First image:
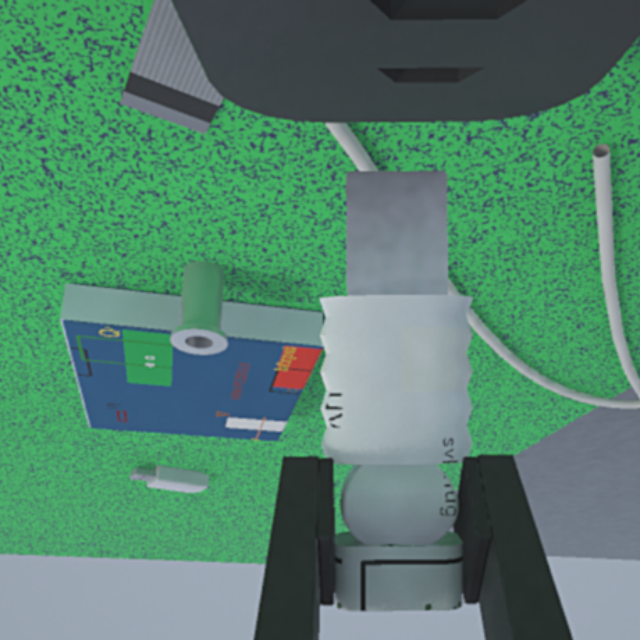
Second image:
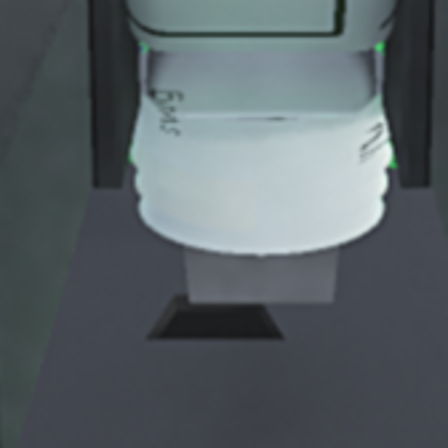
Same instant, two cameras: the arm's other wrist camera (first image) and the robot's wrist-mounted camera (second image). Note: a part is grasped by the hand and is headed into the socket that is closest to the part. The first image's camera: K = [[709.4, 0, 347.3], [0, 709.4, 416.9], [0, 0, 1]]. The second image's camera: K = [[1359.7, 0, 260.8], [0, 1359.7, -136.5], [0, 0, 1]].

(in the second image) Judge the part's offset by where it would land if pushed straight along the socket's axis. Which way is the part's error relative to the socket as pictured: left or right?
Right
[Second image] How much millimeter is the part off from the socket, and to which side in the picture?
5.6 mm to the right
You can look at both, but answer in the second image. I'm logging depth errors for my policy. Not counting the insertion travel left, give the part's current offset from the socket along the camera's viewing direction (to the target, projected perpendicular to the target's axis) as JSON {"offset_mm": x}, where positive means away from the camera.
{"offset_mm": -2.6}
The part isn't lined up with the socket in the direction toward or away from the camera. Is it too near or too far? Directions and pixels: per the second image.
Too near
